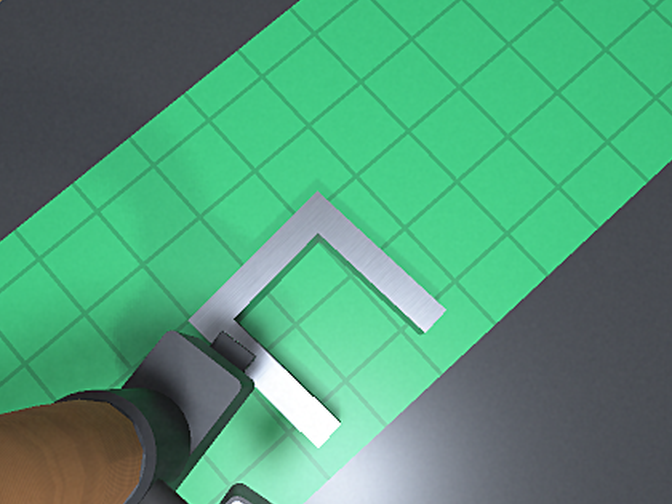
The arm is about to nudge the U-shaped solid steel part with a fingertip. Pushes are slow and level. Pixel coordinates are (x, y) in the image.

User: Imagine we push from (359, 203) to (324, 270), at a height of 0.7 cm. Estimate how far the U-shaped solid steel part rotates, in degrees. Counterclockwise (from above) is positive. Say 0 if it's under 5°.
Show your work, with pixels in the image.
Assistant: In the image, it goes mostly down.
The center of mass is at (305, 304).
The push's line passes through the center of mass.
Pushing down, through the center of mass, slides it with almost no turn.
Answer: 0
